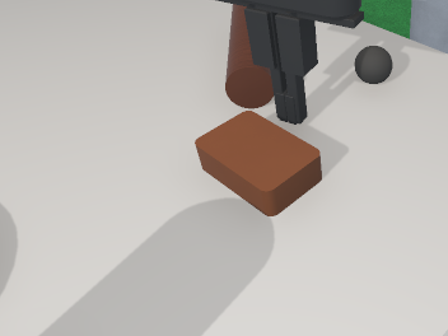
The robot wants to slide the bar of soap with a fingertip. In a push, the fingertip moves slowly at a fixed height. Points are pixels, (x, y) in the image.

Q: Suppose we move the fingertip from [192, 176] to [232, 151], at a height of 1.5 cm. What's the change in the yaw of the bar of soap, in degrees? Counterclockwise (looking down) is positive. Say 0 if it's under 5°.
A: -22
